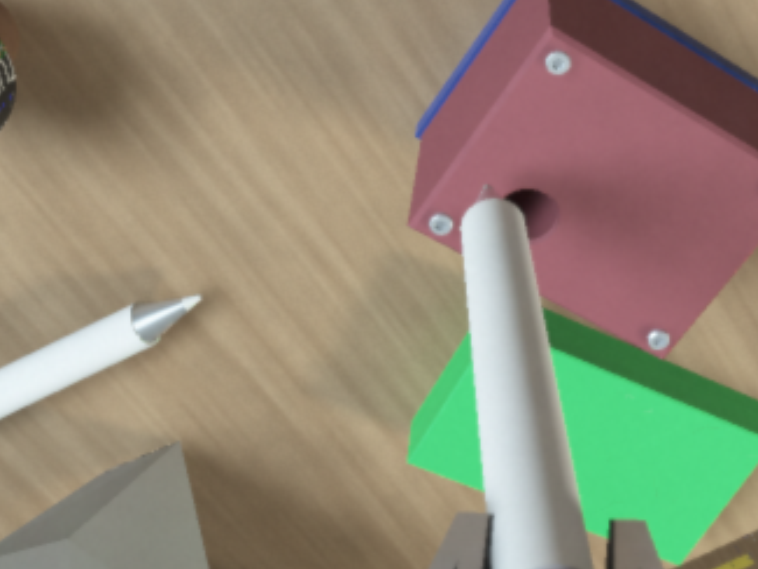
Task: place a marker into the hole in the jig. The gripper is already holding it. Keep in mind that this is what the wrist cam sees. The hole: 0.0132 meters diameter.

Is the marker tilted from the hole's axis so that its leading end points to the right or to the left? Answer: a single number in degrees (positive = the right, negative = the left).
-5
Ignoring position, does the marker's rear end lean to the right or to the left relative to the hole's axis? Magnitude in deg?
right, 5°
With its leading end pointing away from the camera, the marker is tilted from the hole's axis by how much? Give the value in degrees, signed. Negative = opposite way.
3
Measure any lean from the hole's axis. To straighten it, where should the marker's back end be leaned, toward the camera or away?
It should be leaned away from the camera.
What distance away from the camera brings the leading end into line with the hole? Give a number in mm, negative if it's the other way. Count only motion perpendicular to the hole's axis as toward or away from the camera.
11
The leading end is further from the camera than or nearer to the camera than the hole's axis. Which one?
nearer
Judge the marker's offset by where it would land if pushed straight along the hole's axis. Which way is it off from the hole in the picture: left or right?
Left
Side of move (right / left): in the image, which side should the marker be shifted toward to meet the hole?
Right
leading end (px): (487, 186)
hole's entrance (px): (526, 216)
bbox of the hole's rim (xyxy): [496, 190, 556, 242]
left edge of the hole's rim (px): (496, 216)
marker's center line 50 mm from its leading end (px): (506, 322)
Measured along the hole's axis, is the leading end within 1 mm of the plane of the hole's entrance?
no
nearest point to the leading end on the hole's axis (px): (527, 232)
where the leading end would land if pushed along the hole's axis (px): (487, 171)
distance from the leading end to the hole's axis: 14 mm
